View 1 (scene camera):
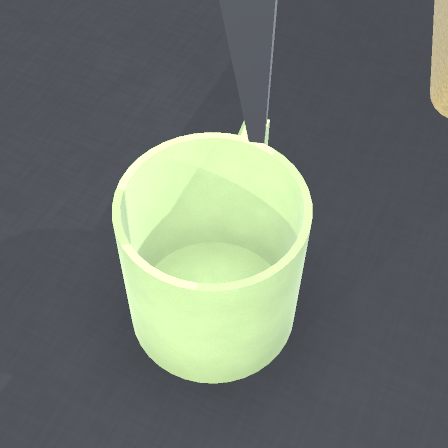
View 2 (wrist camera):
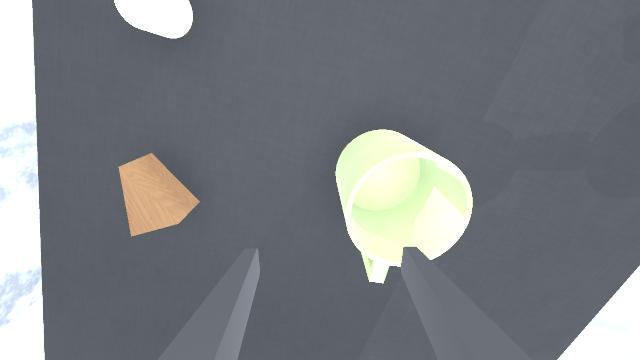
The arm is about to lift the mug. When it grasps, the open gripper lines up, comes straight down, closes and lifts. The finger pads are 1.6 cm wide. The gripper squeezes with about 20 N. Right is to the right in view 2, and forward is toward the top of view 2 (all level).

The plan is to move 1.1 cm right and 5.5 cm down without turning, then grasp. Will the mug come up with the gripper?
Yes

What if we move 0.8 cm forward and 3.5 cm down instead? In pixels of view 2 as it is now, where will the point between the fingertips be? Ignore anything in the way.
(327, 211)

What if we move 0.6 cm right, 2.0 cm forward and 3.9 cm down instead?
(338, 190)

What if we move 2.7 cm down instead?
(328, 230)

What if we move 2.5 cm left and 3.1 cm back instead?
(281, 308)

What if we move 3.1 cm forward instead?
(331, 201)

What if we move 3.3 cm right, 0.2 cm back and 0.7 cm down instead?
(394, 252)

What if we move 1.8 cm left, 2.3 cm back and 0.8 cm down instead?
(296, 285)

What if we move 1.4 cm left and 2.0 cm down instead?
(303, 237)
